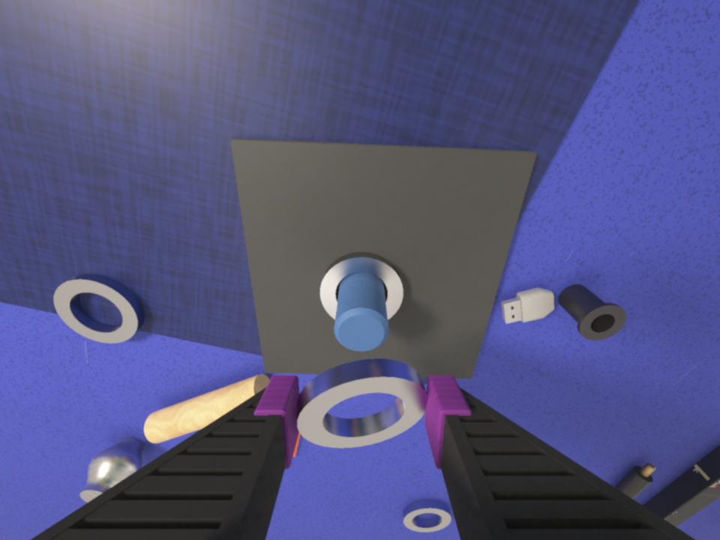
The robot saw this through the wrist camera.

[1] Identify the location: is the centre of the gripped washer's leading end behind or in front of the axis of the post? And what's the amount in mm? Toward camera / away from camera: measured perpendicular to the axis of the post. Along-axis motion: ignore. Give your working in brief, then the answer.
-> Leading end at [361, 397], post at [361, 333]
Gap along the axis ≈ 31.0 mm
Pushed straight on, it lands at [361, 337]
Its miss has a component of 3.7 px away from the viewer
Scale that way ≈ 1.84 px/mm
Offset = 3.7 / 1.84 = 2.0 mm
=> 2.0 mm behind
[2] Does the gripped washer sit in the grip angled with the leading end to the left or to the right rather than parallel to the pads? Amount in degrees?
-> 10° left
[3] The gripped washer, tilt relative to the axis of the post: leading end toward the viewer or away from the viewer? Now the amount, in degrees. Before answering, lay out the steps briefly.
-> Leading end at [361, 397]
10 mm back along its center line: [366, 427]
If it were straight, that would be at [361, 424]
The difference has a component of 3.4 px away from the viewer
At about 2.07 px/mm, that's 3.4 / 2.07 = 1.6 mm
Its rear end leans asin(1.6 / 10) = 9° that way, so its leading end points toward the viewer
=> 9° toward
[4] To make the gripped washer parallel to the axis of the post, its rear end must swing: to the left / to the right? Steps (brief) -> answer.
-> Leading end at [361, 397]
10 mm back along its center line: [366, 427]
If it were straight, that would be at [361, 424]
The difference has a component of 5.6 px to the right
At about 3.21 px/mm, that's 5.6 / 3.21 = 1.7 mm
Its rear end leans asin(1.7 / 10) = 10° that way, so its leading end points to the left
=> left
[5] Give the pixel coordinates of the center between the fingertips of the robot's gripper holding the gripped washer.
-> [363, 401]
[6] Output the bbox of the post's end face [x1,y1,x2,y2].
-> [338, 314, 384, 350]
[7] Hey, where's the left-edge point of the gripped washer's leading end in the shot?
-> [297, 407]
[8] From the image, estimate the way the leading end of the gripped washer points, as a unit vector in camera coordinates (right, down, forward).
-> [-0.17, -0.60, 0.78]
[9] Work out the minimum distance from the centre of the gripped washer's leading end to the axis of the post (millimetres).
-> 2.0
